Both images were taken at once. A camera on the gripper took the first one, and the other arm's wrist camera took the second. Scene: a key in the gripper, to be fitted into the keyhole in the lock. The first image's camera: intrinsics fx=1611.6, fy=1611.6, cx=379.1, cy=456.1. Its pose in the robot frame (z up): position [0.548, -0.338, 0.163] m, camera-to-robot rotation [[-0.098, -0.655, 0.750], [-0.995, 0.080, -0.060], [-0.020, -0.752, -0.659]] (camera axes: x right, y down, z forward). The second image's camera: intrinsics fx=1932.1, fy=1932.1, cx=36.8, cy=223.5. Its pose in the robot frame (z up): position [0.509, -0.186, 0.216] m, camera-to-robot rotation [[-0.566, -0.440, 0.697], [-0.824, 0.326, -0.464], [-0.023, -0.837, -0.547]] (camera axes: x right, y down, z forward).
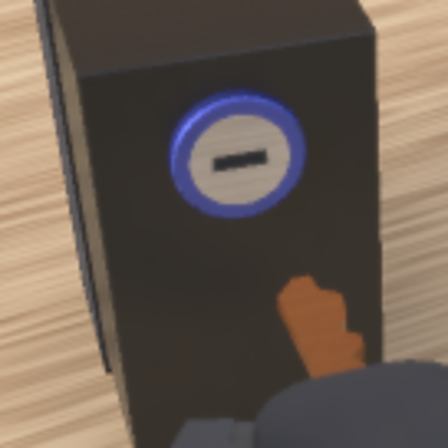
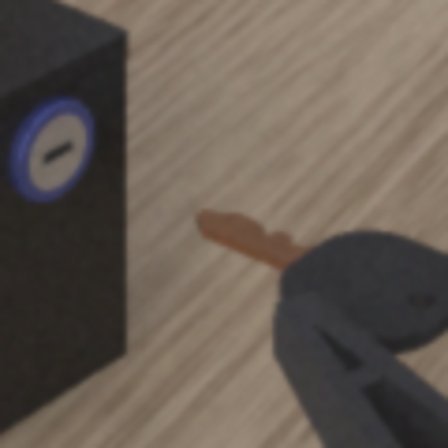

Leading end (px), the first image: [301, 284]
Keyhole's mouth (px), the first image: [240, 160]
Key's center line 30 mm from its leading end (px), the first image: [380, 439]
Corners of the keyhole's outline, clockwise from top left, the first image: [211, 157], [267, 148], [268, 163], [213, 172]
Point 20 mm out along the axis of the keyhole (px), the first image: [275, 244]
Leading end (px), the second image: [201, 216]
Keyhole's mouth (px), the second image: [57, 152]
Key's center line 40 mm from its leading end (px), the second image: [425, 310]
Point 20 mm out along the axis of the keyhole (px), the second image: [150, 198]
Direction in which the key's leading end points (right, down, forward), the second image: [-0.72, -0.33, 0.61]
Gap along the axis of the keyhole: 29.6 mm
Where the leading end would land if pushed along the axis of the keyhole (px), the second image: [61, 146]
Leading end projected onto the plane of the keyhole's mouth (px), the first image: [245, 154]
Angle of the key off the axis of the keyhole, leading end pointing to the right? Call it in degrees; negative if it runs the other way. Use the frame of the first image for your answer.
-2
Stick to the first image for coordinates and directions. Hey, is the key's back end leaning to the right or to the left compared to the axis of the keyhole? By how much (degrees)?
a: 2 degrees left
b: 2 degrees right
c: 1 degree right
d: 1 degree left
b
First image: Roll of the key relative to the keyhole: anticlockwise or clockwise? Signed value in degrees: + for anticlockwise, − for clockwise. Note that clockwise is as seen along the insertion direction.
1
